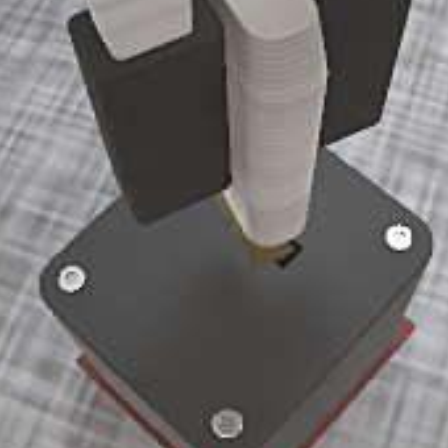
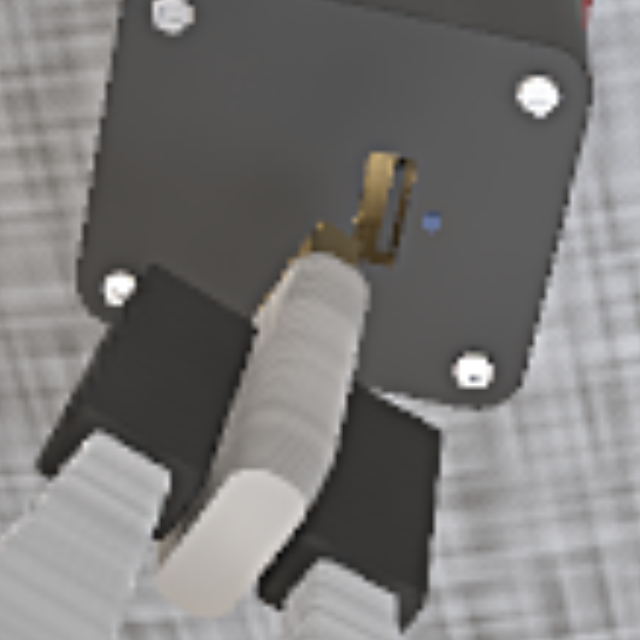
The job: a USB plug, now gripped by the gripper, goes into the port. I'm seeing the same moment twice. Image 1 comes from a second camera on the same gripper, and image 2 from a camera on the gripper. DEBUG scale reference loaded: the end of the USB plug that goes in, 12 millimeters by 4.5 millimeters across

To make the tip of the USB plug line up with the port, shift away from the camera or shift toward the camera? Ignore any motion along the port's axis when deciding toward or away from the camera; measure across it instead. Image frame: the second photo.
toward

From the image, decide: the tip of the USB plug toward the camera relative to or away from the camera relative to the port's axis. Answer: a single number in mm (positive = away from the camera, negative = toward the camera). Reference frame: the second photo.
+2.9

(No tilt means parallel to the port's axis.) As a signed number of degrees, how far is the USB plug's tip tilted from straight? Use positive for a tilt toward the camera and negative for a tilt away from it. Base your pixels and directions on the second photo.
+2°

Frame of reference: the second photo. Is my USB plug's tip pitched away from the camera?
No.

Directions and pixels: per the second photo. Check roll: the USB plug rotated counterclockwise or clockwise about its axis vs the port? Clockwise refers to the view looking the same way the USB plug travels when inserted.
clockwise
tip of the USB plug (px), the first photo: x=249, y=224
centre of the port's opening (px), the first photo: x=263, y=233
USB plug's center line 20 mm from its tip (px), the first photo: x=249, y=143
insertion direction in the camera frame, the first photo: [0.01, 0.40, 0.91]
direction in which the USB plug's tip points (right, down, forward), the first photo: [-0.01, 0.38, 0.92]
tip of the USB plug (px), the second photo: x=309, y=276
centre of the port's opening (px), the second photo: x=382, y=210
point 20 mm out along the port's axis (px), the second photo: x=364, y=288
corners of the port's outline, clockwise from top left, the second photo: x=370, y=151, x=416, y=161, x=393, y=267, x=348, y=257
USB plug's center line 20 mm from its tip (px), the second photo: x=280, y=376
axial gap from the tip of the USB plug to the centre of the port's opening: 14.3 mm
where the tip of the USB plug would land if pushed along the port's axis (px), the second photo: x=326, y=222
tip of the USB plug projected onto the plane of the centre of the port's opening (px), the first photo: x=252, y=268
